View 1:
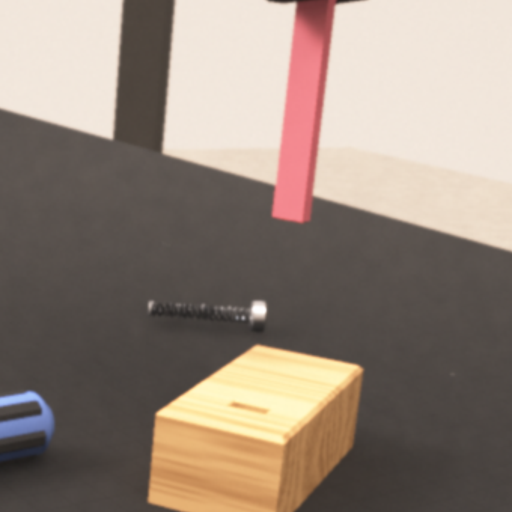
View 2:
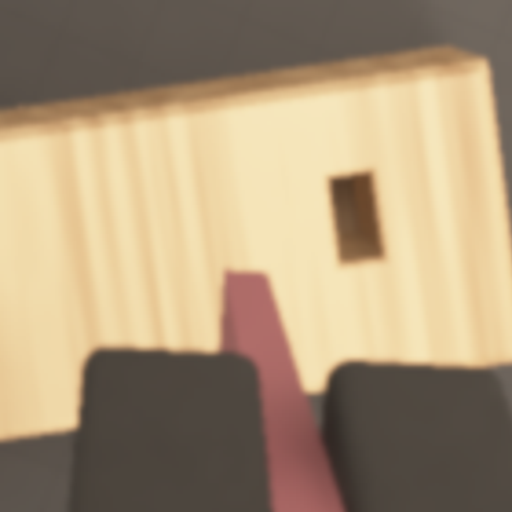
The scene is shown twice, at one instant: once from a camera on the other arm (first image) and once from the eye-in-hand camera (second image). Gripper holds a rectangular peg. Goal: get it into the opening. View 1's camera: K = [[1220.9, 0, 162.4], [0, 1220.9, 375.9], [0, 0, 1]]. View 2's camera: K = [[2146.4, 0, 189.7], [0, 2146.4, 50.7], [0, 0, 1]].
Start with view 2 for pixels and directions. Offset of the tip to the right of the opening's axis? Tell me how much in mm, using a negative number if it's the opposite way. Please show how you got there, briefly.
Tip at (242, 318), opening at (355, 217)
Gap along the axis ≈ 44.6 mm
Pushed straight in, it lands at (210, 239)
Its miss has a component of 145.2 px to the left
Scale that way ≈ 9.37 px/mm
Offset = 145.2 / 9.37 = 15.5 mm
=> -15.5
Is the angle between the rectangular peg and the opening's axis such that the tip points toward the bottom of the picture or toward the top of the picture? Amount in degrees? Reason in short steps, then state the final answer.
Tip at (242, 318)
50 mm back along its center line: (278, 483)
If it were straight, that would be at (303, 469)
The difference has a component of 13.6 px toward the bottom of the picture
At about 15.83 px/mm, that's 13.6 / 15.83 = 0.9 mm
Its rear end leans asin(0.9 / 50) = 1° that way, so its tip points toward the top of the picture
=> up, 1 degree
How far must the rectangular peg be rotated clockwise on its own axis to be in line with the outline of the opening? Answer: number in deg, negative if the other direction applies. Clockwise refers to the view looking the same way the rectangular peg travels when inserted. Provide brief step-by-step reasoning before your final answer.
Across its tip, its midline runs from (219, 317) to (264, 319)
Matched to the opening, that would run from (220, 321) to (264, 315)
So it's rolled about 12° clockwise
=> -12
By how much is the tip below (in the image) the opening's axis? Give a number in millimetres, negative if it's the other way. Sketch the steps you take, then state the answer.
Tip at (242, 318), opening at (355, 217)
Gap along the axis ≈ 44.6 mm
Pushed straight in, it lands at (210, 239)
Its miss has a component of 20.5 px toward the bottom of the picture
Scale that way ≈ 9.33 px/mm
Offset = 20.5 / 9.33 = 2.2 mm
=> 2.2
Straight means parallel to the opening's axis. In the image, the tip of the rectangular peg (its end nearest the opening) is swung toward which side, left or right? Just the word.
right
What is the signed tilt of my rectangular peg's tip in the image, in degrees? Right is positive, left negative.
2°
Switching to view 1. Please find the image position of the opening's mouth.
(249, 406)
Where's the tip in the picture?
(290, 219)
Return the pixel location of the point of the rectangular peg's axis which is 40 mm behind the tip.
(310, 52)
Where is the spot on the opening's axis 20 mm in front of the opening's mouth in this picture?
(258, 329)
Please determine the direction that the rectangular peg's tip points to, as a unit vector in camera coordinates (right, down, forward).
[-0.09, 0.96, 0.28]
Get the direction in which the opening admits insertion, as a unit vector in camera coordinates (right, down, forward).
[-0.08, 0.95, 0.31]
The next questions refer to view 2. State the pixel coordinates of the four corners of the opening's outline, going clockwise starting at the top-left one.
(326, 177), (372, 170), (385, 258), (338, 265)
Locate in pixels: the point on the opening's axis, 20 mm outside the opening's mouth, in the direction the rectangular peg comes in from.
(382, 246)
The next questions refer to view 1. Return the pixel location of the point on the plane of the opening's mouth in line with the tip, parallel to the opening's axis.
(270, 390)
